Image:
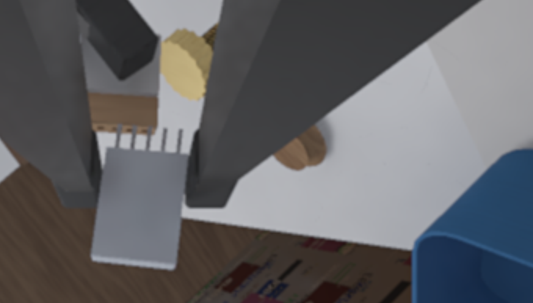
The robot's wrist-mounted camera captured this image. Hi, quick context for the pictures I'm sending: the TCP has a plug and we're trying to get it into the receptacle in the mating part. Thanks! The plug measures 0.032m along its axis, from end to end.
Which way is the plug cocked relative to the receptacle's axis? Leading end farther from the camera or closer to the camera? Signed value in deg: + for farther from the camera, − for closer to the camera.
2

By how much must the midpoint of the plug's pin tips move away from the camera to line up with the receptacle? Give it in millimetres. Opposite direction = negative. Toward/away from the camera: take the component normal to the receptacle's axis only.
3

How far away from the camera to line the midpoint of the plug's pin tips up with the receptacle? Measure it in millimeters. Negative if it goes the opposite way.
3

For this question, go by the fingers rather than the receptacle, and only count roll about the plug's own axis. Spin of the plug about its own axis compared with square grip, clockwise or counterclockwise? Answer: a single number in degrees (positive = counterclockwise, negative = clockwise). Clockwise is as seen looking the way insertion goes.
0

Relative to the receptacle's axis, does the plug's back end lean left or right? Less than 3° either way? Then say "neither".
Left

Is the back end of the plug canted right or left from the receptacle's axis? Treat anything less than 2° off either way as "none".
Left

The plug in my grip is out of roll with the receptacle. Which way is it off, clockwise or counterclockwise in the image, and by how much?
Counterclockwise, by 8°.

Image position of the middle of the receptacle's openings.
[115, 129]

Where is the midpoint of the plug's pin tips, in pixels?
[150, 127]

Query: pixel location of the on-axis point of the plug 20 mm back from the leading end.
[139, 210]

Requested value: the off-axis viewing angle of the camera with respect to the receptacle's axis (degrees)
65

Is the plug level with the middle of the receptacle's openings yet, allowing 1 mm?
Yes

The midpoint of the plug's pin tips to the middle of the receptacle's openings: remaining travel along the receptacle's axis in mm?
1 mm

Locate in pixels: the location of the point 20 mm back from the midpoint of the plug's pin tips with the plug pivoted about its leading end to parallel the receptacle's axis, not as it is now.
[146, 211]

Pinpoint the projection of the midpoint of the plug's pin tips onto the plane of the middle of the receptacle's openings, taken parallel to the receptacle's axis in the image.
[150, 124]
